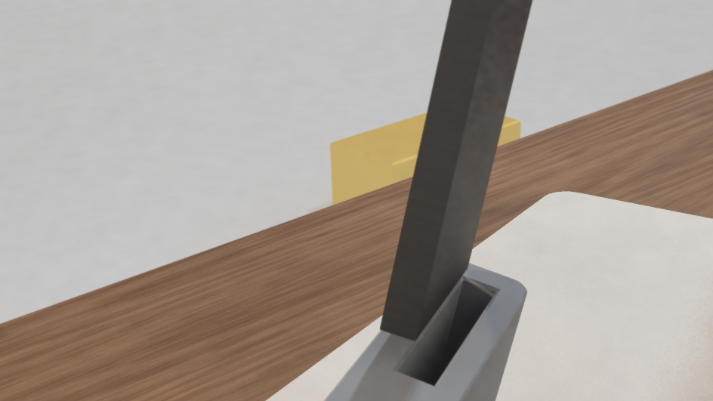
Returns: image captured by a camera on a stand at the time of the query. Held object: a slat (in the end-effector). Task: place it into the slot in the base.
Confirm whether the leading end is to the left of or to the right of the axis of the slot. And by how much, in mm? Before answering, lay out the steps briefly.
Leading end at (426, 297), slot at (450, 326)
Gap along the axis ≈ 3.7 mm
Pushed straight in, it lands at (422, 313)
Its miss has a component of 30.4 px left
Scale that way ≈ 5.24 px/mm
Offset = 30.4 / 5.24 = 5.8 mm
Final answer: Left, 5.8 mm
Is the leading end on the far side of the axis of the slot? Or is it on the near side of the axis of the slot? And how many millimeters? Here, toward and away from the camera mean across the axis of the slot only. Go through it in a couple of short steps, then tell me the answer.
Leading end at (426, 297), slot at (450, 326)
Gap along the axis ≈ 3.7 mm
Pushed straight in, it lands at (422, 313)
Its miss has a component of 5.6 px to the far side
Scale that way ≈ 2.71 px/mm
Offset = 5.6 / 2.71 = 2.1 mm
Final answer: Far side, 2.1 mm
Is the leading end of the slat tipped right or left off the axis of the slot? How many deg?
Right, 1 deg
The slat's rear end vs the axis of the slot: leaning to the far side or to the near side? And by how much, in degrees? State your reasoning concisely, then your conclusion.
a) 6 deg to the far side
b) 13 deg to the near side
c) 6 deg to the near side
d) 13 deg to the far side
Leading end at (426, 297)
50 mm back along its center line: (485, 44)
If it were straight, that would be at (487, 53)
The difference has a component of 9.9 px to the far side
At about 1.8 px/mm, that's 9.9 / 1.8 = 5.5 mm
Its rear end leans asin(5.5 / 50) = 6° that way, so its leading end points to the near side
Final answer: a
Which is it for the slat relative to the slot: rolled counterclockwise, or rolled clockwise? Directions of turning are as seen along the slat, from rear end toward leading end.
Counterclockwise
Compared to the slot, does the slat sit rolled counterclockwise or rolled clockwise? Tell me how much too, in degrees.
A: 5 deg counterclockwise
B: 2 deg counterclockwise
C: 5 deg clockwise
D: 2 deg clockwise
B
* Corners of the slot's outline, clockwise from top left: (464, 277), (496, 289), (434, 384), (397, 369)
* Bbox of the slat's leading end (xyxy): [379, 259, 467, 341]
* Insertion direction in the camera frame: [-0.19, 0.87, 0.45]
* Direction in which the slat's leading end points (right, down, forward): [-0.19, 0.92, 0.35]
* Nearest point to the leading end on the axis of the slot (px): (454, 310)
